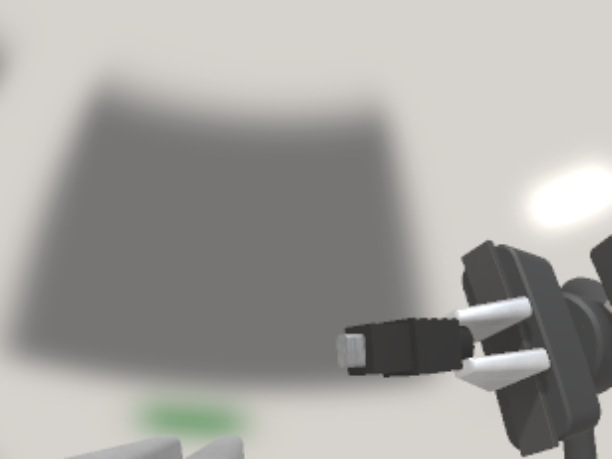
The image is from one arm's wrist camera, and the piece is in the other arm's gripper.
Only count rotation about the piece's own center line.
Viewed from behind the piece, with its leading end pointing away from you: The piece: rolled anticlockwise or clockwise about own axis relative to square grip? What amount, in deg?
16.6° anticlockwise
